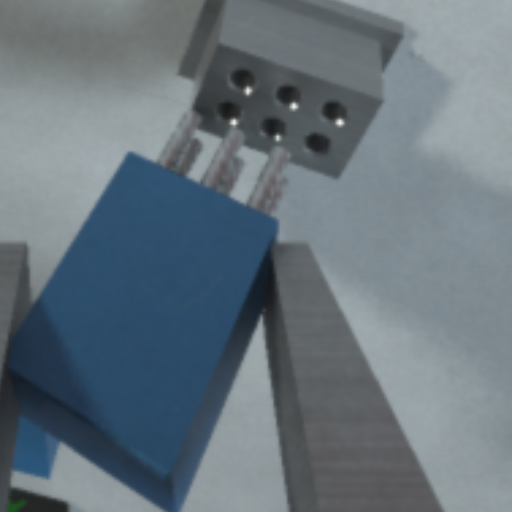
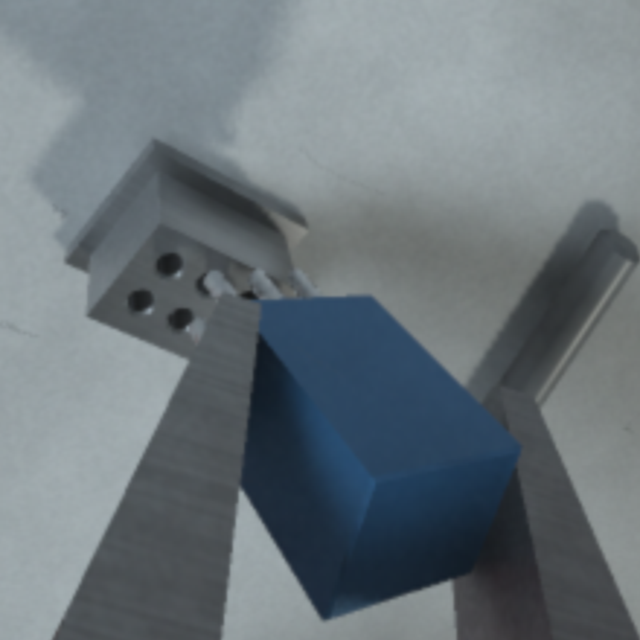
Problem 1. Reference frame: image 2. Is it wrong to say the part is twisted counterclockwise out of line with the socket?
No
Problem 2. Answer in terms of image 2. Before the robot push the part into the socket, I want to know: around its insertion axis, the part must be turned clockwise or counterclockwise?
Clockwise
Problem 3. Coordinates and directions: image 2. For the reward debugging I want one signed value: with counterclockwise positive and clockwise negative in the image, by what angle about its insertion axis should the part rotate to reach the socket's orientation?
-16°
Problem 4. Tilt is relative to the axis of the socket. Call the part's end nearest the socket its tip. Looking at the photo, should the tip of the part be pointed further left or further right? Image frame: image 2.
It should be pointed further right.
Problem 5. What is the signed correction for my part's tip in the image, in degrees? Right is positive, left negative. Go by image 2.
21°
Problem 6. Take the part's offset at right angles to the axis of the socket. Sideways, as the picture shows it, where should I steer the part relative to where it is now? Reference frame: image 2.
Further left
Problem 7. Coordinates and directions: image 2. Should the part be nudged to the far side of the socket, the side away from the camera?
Yes
